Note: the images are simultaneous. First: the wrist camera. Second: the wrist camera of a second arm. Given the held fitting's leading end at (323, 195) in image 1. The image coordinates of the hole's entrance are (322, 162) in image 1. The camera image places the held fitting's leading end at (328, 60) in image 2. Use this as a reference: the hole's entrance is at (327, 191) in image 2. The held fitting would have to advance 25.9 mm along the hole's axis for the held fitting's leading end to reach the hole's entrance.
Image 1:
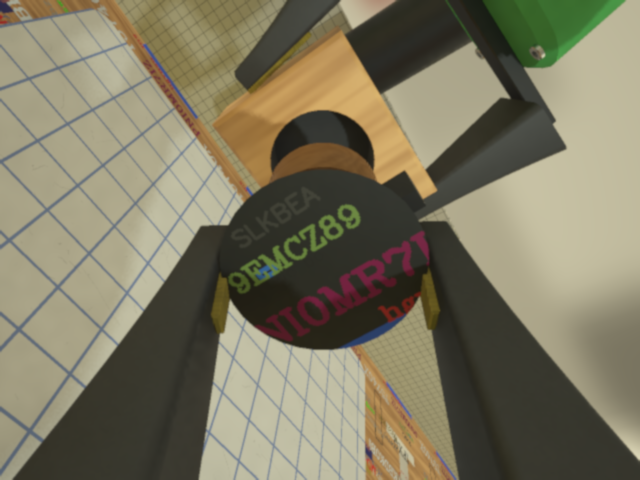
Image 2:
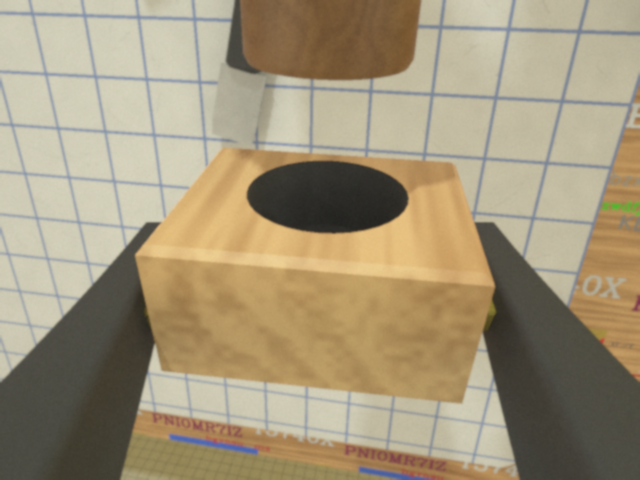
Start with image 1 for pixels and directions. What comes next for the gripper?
It's lined up and straight, so guide it straight in.
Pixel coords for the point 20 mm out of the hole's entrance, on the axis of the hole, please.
(322, 185)
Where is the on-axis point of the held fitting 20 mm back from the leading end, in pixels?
(323, 227)
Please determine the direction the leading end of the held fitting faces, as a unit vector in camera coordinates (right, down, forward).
[0.00, -0.46, 0.89]
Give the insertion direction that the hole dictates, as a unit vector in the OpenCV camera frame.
[0.00, -0.46, 0.89]
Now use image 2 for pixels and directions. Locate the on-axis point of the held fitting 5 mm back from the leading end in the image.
(329, 30)
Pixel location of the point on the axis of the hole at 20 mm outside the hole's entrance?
(330, 94)
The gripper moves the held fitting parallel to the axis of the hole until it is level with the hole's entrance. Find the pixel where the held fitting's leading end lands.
(324, 190)
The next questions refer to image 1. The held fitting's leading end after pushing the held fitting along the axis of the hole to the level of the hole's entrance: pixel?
(322, 165)
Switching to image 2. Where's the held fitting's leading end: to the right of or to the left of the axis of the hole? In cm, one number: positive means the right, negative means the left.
-0.07
